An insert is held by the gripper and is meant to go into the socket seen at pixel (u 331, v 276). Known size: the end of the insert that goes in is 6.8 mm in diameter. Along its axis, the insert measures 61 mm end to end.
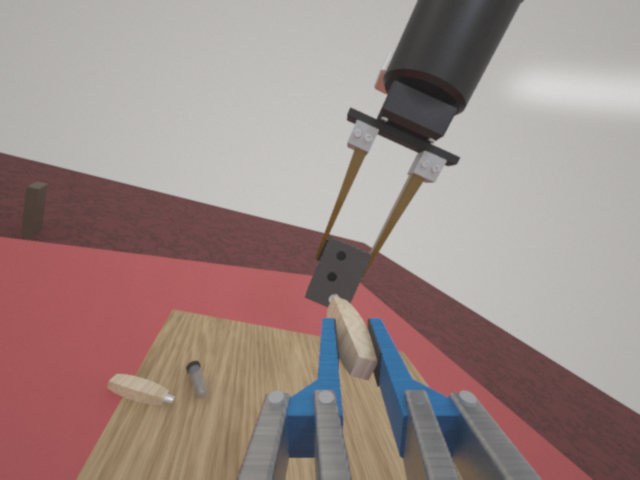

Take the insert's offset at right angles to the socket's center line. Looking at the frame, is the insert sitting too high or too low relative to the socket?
Too low
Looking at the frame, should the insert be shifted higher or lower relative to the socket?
Higher
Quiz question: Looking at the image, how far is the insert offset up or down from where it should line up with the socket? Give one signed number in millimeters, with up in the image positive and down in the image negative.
-9.4 mm
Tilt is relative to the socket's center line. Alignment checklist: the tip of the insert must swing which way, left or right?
right
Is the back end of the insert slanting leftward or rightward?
It slants rightward.
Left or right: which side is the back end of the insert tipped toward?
Right
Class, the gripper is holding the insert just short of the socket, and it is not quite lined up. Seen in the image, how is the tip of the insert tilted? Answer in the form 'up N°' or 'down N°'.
up 12°
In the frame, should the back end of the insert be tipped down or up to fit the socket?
up
